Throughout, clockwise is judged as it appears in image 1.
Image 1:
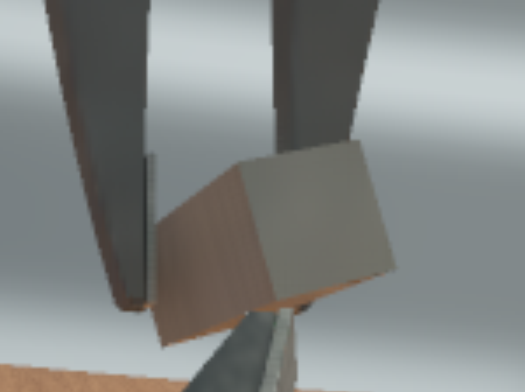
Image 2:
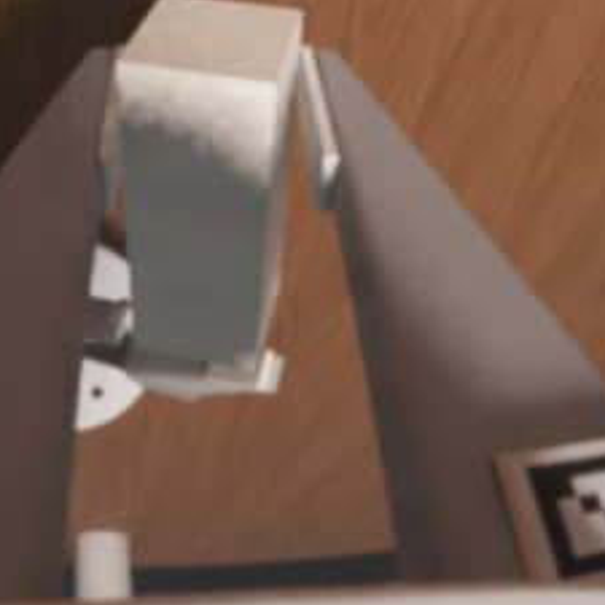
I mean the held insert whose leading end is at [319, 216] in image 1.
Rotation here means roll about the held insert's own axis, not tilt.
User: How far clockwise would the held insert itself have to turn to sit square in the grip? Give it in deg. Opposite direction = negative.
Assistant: 15
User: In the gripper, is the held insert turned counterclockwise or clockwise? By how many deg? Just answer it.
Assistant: Counterclockwise, 15°
